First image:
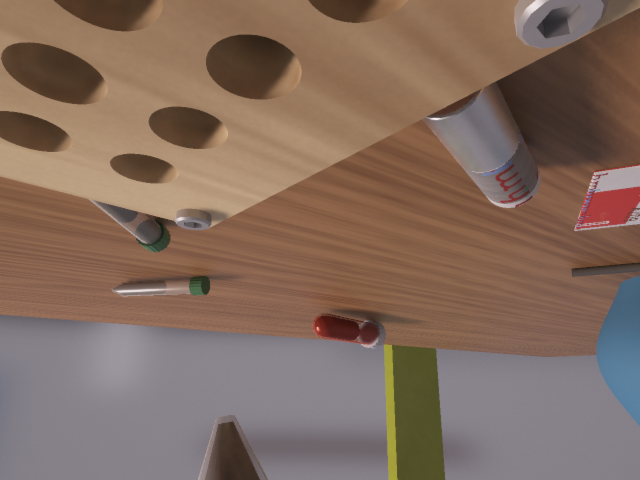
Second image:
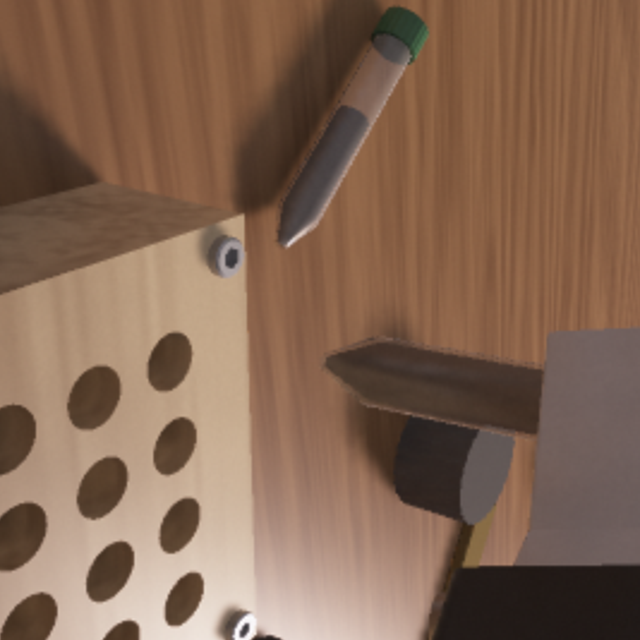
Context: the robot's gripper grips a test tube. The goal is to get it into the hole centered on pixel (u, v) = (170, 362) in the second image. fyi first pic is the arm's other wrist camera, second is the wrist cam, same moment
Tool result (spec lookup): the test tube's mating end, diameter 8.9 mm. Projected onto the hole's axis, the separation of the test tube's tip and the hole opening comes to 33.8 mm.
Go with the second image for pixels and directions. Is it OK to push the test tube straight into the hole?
Not yet. Swing the test tube's tail end 3° down in the image and 9° farther from the camera, pivoting on its tip. Shift the test tube 6 mm down in the image and 13 mm farther from the camera. Then guide it straight in.
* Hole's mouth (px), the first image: [145, 169]
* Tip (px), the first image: [225, 416]
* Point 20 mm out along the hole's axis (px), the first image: [124, 304]
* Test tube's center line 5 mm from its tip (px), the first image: [229, 459]
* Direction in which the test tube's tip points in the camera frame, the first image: [-0.16, -0.94, 0.30]
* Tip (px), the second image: [325, 361]
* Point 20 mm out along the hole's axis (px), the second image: [278, 394]
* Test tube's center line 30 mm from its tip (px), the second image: [521, 399]
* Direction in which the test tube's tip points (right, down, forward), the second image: [-0.87, -0.13, 0.47]
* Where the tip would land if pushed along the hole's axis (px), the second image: [124, 305]
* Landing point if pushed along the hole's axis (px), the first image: [243, 176]
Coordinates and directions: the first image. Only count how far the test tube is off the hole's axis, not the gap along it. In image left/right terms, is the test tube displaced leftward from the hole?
No
